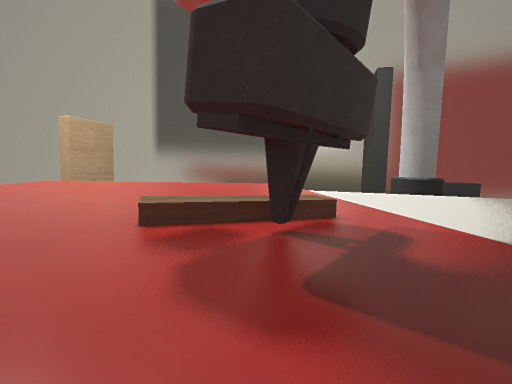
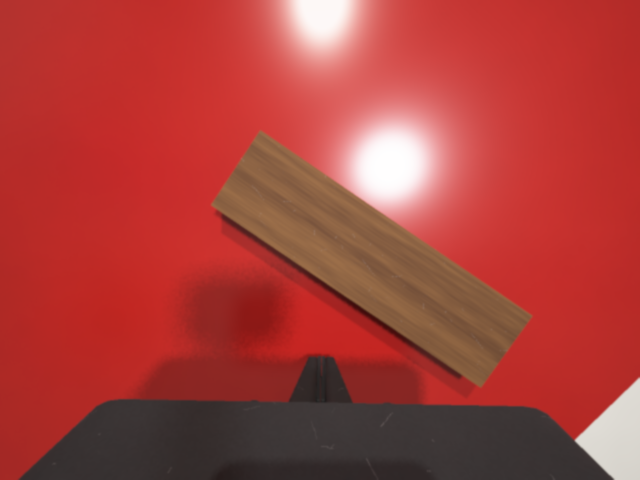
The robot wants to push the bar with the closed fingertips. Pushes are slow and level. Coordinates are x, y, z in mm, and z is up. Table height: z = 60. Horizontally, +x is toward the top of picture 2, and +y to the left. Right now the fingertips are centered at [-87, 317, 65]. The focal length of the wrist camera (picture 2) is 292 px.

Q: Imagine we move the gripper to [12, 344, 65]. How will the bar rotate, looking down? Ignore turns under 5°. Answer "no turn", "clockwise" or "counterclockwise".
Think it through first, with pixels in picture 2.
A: The push goes from [321, 362] to [255, 129].
In picture 2, it goes mostly up.
The center of mass is at [369, 258].
The push's line passes left of the center of mass.
Pushing up, left of the center of mass, turns it clockwise.
Answer: clockwise
